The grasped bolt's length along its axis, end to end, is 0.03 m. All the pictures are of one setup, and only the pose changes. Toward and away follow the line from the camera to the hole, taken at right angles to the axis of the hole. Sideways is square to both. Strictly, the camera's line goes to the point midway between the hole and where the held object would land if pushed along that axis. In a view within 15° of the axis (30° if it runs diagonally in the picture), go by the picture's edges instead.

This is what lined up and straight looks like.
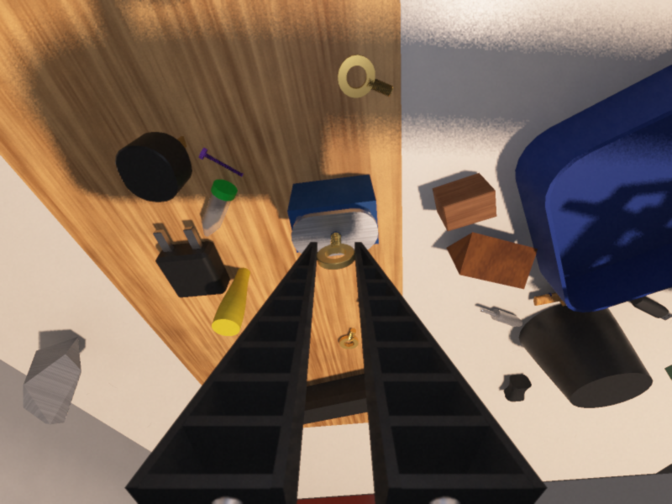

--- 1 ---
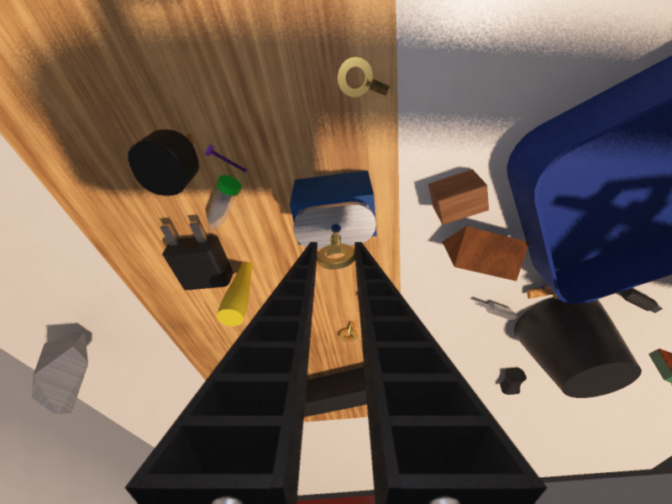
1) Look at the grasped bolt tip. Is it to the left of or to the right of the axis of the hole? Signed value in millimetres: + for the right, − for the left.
0

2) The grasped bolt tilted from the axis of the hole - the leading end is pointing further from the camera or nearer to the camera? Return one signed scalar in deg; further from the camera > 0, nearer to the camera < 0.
0

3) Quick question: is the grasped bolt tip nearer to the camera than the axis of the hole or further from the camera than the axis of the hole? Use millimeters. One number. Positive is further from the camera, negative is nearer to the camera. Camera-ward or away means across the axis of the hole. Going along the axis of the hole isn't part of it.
0

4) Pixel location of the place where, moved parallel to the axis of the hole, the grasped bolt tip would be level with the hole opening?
(335, 228)

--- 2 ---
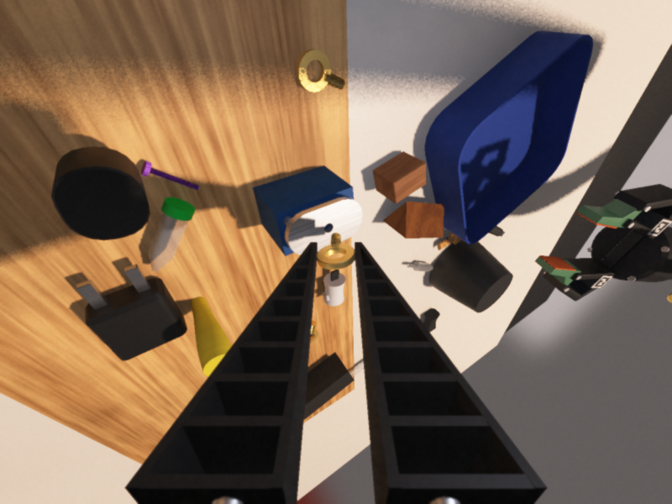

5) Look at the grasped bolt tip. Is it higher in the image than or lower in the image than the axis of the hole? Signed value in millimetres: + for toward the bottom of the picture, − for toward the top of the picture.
1

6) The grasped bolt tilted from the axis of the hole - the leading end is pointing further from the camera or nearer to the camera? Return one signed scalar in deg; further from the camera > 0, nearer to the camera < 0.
23

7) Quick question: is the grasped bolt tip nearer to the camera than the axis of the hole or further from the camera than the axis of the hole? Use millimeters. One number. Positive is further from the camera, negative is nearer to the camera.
2

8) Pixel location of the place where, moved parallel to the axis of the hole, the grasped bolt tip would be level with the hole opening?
(329, 231)

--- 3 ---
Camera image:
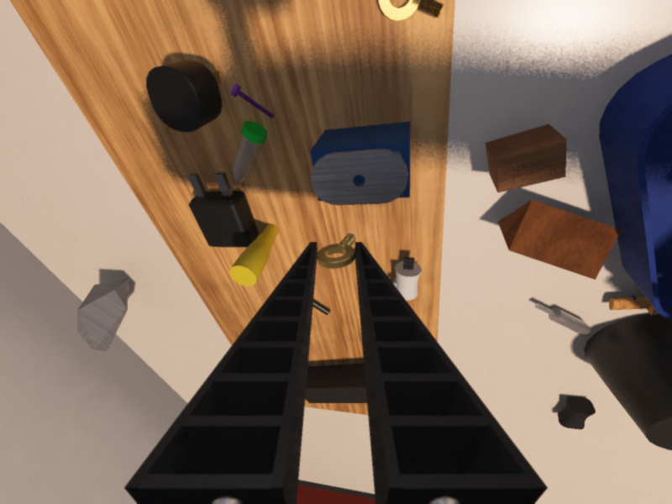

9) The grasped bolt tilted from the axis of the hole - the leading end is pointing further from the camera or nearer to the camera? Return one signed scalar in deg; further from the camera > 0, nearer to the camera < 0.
-4

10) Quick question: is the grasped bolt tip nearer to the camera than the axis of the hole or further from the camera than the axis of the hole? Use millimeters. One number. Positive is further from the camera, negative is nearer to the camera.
32

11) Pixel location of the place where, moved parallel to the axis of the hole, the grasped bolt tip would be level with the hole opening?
(351, 237)
